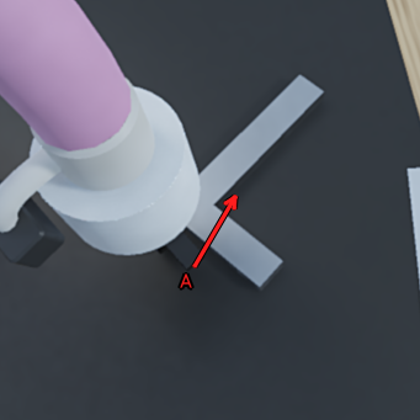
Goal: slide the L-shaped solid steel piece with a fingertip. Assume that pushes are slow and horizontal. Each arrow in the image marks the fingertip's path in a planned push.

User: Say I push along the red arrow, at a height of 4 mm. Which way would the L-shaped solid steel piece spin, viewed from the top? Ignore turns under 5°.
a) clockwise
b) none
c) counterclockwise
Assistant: b
